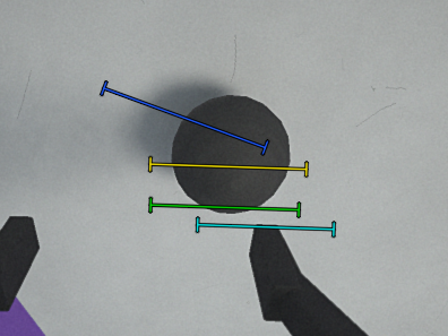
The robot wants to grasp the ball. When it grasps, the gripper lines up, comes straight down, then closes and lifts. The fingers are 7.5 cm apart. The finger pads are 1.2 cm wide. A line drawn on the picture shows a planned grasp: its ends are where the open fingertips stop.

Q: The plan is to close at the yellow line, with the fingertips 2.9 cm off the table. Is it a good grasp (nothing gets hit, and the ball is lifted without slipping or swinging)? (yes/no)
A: yes
